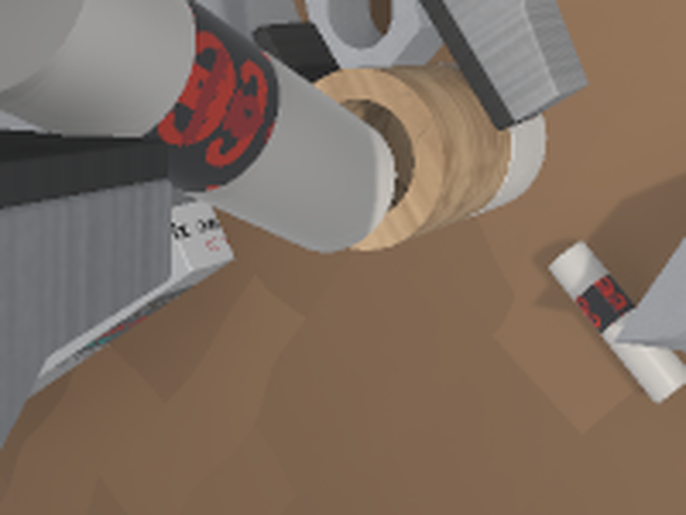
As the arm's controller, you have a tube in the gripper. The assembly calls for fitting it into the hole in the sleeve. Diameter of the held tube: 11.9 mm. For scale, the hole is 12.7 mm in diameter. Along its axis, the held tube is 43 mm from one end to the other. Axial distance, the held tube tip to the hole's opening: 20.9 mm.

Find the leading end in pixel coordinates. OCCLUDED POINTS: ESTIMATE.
[337, 186]
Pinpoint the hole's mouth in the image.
[359, 158]
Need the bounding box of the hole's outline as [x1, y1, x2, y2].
[308, 99, 414, 218]
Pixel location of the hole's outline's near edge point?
[412, 146]
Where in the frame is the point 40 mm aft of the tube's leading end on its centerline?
[42, 17]
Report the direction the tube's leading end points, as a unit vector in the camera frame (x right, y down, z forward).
[0.44, 0.36, 0.82]
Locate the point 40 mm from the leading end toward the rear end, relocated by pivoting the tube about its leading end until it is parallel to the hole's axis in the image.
[8, 264]
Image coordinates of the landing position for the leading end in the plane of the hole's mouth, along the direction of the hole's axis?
[432, 163]
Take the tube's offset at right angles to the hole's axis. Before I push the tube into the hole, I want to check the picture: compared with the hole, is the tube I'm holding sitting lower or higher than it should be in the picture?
lower
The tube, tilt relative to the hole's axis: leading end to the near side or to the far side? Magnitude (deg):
far side, 5.5 deg
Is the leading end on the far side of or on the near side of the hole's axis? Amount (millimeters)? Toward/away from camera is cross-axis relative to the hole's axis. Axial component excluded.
near side, 8.1 mm
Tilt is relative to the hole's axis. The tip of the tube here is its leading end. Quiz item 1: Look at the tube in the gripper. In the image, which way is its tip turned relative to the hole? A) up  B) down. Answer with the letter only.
B
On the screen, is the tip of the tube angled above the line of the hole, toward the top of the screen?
No
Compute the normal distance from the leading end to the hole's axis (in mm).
8.4 mm
